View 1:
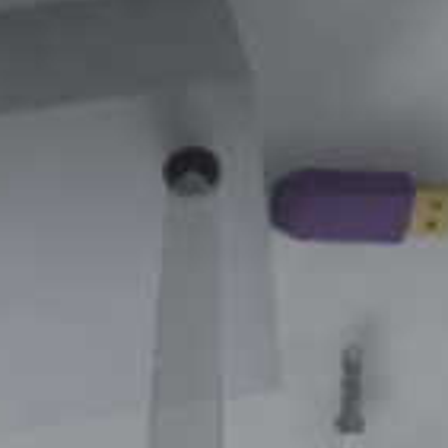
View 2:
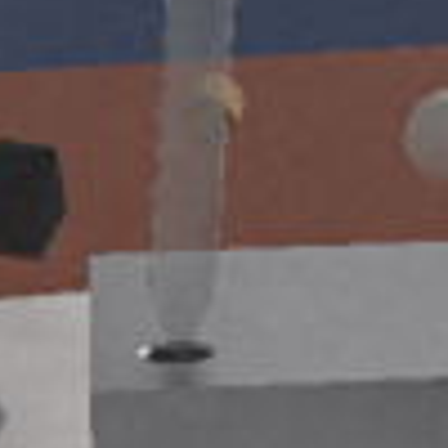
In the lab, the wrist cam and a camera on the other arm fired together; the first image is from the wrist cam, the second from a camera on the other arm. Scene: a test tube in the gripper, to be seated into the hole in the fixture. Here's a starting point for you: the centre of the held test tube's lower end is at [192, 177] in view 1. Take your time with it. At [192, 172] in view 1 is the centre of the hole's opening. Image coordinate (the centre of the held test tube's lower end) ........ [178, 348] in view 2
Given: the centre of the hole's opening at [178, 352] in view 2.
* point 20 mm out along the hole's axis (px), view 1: [202, 241]
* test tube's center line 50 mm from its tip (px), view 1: [186, 386]
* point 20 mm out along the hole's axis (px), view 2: [173, 200]
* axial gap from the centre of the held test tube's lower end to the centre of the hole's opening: 0 mm
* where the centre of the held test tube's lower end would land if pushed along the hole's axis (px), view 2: [178, 350]
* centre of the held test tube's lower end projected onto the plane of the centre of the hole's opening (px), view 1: [192, 176]

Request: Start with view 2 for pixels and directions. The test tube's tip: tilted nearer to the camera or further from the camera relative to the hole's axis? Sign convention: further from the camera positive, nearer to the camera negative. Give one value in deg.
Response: +1

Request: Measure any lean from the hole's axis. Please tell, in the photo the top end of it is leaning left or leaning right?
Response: right

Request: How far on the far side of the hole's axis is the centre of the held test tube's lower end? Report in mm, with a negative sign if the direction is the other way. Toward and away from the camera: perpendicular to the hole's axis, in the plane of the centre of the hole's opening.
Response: +1
